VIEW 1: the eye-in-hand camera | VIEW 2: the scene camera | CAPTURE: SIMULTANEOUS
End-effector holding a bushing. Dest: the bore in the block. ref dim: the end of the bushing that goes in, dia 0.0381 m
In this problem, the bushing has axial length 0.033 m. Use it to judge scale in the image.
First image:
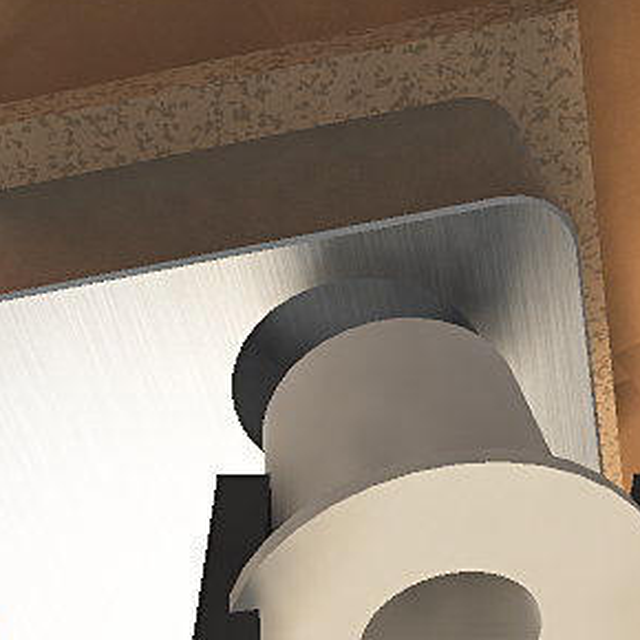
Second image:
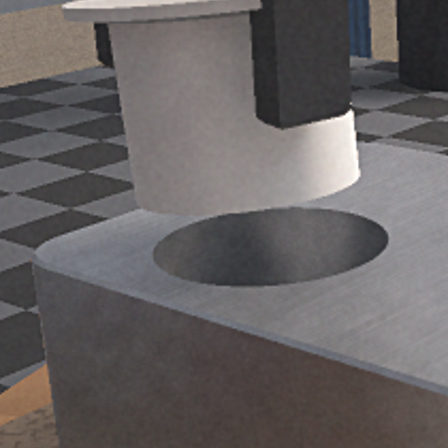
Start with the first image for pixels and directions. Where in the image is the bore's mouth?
(361, 387)
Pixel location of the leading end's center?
(393, 426)
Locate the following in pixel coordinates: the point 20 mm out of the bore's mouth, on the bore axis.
(371, 488)
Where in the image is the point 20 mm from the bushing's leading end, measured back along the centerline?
(424, 540)
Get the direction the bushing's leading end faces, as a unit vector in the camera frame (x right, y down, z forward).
[-0.13, -0.39, 0.91]
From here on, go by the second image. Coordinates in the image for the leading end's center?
(248, 186)
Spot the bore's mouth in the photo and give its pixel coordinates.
(271, 243)
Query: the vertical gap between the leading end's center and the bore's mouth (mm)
9.7 mm
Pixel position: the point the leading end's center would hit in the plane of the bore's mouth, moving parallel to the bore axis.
(253, 239)
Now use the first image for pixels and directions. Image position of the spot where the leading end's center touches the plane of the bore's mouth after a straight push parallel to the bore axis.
(387, 381)
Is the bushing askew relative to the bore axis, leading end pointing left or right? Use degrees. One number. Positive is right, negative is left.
-5
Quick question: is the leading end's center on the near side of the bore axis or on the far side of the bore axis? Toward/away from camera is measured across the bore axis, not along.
near side
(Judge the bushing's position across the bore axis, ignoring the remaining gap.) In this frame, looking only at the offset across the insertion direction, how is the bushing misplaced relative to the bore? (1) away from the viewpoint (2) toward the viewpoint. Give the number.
2
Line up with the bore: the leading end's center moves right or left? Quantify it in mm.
left, 4.1 mm
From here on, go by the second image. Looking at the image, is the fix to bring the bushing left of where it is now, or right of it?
The fix is to bring it right.
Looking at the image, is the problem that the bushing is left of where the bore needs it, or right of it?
It's left of it.
